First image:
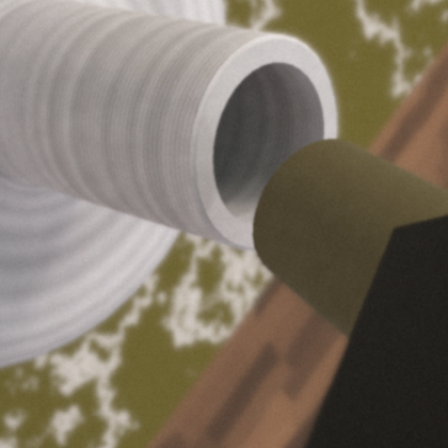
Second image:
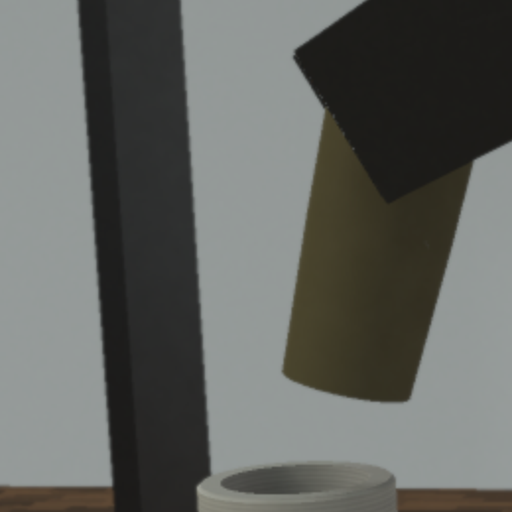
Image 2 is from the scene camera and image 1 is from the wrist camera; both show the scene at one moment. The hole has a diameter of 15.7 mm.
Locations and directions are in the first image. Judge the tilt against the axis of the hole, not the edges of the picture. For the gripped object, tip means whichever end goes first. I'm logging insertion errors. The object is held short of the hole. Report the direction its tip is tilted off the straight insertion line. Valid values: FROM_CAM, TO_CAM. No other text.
FROM_CAM
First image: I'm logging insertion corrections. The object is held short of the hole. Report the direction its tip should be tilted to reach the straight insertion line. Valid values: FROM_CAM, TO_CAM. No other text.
TO_CAM
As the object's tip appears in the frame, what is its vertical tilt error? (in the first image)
Tip tilted up
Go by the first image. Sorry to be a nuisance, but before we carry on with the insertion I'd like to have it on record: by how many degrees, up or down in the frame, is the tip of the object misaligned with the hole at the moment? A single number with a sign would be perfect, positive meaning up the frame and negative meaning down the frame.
+13°
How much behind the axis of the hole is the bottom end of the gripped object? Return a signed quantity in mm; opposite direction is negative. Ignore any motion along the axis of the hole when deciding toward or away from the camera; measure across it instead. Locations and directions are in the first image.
-4.0
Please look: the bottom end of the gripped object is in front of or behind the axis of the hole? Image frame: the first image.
In front
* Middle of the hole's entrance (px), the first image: [271, 145]
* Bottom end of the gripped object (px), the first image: [315, 210]
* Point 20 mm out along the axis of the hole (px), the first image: [447, 187]
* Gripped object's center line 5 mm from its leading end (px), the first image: [351, 234]
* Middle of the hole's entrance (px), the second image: [295, 479]
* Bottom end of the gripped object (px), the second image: [345, 384]
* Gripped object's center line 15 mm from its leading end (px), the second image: [376, 241]
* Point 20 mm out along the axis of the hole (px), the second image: [284, 288]
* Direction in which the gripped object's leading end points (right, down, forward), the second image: [-0.17, 0.96, 0.22]
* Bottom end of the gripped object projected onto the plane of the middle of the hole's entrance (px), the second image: [351, 480]
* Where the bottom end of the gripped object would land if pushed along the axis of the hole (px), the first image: [231, 187]
